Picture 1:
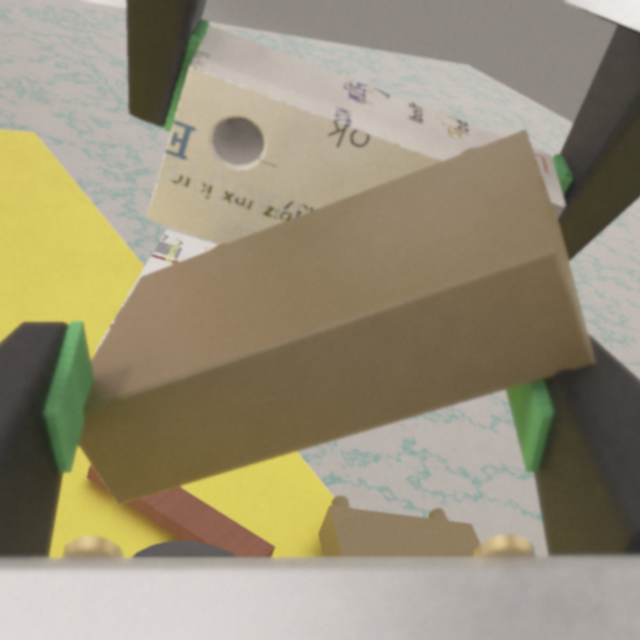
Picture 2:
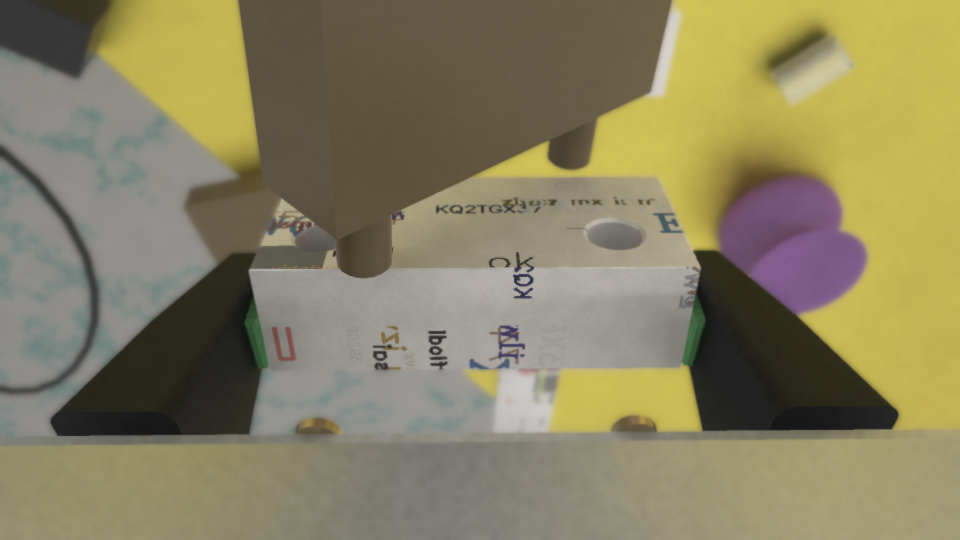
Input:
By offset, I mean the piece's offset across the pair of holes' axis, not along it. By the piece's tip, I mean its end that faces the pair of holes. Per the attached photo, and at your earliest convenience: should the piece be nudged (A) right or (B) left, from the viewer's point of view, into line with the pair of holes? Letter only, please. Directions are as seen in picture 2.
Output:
B

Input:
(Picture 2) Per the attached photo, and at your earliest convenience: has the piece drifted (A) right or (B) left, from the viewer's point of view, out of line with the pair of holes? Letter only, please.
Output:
A

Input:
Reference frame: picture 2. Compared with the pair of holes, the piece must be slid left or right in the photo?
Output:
Left

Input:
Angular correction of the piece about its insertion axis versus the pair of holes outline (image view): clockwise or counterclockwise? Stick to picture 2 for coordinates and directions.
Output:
clockwise

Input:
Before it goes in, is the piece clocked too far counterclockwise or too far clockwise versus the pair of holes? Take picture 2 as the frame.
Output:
counterclockwise

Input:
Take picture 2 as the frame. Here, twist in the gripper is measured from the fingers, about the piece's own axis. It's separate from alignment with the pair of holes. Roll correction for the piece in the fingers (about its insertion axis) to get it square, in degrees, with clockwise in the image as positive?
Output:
25°

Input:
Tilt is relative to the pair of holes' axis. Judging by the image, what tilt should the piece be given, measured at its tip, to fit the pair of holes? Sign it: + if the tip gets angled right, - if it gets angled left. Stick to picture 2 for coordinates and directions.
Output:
4°

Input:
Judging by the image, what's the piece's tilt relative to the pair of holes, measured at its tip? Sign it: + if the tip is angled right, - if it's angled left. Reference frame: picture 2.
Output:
-4°

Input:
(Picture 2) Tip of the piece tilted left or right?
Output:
Left

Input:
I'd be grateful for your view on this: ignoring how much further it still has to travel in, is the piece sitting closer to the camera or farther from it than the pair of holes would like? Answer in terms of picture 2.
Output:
farther

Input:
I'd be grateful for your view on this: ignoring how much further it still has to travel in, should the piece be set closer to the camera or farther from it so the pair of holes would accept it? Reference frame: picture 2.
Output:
closer

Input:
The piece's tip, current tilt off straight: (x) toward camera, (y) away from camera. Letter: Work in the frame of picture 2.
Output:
y

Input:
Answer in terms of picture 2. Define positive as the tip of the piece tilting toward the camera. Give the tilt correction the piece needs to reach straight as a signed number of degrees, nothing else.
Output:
5

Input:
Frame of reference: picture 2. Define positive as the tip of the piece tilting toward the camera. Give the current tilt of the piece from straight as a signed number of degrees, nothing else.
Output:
-5
